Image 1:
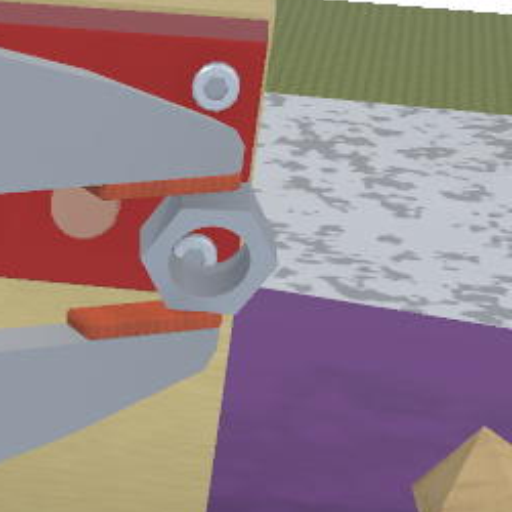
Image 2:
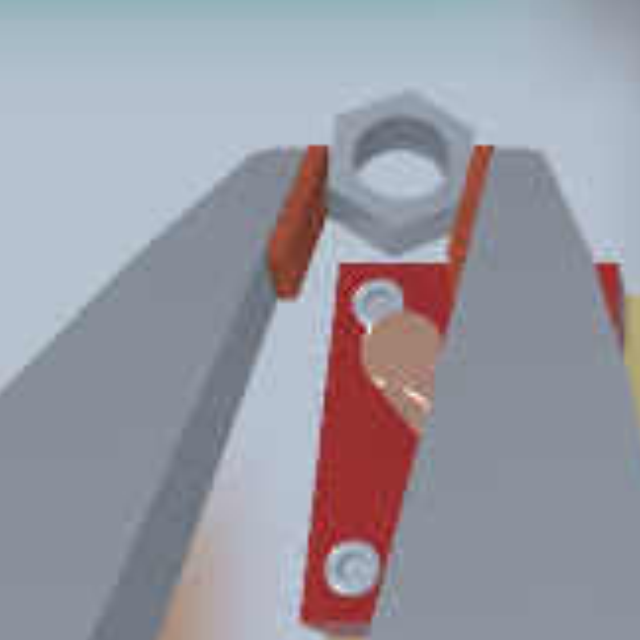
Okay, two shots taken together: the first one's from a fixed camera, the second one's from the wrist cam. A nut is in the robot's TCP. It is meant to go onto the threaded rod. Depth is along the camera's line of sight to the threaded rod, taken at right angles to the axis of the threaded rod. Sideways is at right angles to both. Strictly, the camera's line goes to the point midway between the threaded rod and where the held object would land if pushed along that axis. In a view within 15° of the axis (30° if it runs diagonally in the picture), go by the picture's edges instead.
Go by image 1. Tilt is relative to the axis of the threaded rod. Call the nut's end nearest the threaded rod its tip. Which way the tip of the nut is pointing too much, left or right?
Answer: It points too much to the left.
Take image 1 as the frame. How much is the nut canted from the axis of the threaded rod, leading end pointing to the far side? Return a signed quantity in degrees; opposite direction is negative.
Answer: -12
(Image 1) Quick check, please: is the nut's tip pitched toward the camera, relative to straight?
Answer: Yes
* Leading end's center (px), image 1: [206, 230]
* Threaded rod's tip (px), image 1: [83, 206]
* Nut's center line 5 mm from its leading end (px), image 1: [208, 253]
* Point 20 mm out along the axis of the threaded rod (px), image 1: [68, 258]
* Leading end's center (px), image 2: [400, 190]
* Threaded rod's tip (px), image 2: [400, 348]
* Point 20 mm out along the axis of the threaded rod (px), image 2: [351, 279]
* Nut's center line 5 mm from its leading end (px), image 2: [401, 166]
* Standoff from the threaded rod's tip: 5.5 mm
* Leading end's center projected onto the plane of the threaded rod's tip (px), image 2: [411, 212]
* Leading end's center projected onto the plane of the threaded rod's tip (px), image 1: [208, 216]
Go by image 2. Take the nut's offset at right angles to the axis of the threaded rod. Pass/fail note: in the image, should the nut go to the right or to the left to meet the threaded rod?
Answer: To the left
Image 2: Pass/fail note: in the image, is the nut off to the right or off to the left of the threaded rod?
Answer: Off to the right
